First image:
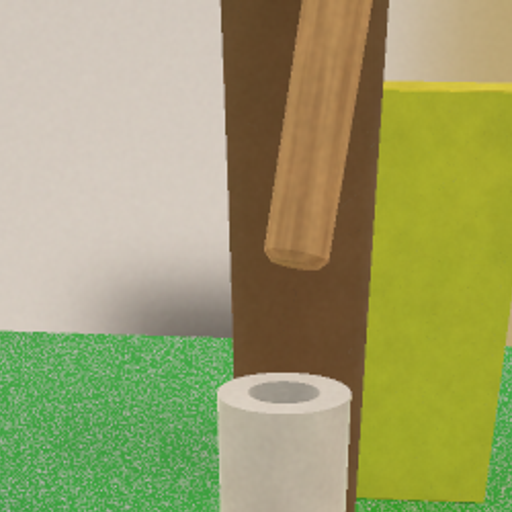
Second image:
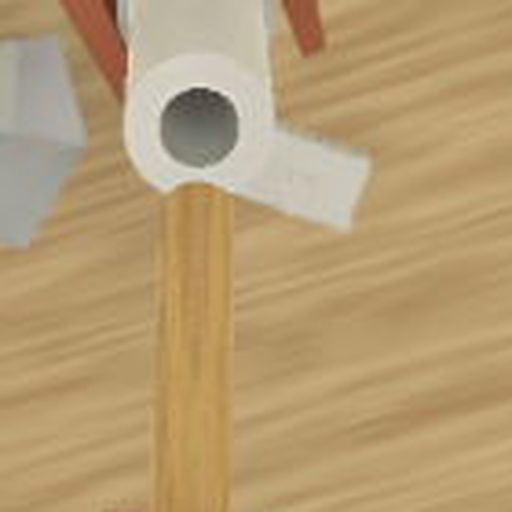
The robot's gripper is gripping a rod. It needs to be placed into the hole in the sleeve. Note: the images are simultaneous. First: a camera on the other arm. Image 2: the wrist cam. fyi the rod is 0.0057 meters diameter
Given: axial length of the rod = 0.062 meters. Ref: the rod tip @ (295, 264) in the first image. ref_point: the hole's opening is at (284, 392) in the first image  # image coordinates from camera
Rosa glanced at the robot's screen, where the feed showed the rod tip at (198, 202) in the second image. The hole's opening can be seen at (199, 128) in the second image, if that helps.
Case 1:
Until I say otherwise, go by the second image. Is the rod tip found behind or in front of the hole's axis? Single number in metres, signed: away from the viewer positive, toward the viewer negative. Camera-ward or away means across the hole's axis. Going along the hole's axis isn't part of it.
0.0020
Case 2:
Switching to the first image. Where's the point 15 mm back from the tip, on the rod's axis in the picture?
(325, 72)
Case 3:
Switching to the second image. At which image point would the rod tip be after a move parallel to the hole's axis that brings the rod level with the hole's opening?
(197, 151)
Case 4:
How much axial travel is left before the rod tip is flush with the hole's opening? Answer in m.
0.0106 m
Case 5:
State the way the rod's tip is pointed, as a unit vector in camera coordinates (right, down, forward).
[0.03, -0.86, 0.51]
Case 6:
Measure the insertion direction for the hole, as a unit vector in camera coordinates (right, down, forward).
[0.01, -0.61, 0.79]
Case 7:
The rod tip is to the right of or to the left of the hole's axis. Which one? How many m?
left, 0.0002 m
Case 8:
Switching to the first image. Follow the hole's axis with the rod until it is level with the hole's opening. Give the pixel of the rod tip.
(293, 386)
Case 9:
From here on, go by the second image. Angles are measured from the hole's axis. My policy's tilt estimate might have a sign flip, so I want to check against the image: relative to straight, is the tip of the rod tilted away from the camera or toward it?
The tip is tilted toward the camera.
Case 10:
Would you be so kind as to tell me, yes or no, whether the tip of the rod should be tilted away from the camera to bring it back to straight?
Yes
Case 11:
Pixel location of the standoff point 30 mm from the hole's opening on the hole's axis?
(202, 288)
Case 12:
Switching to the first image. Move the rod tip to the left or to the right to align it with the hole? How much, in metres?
left, 0.0008 m
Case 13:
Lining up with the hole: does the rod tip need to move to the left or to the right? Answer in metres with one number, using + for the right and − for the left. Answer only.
-0.0008
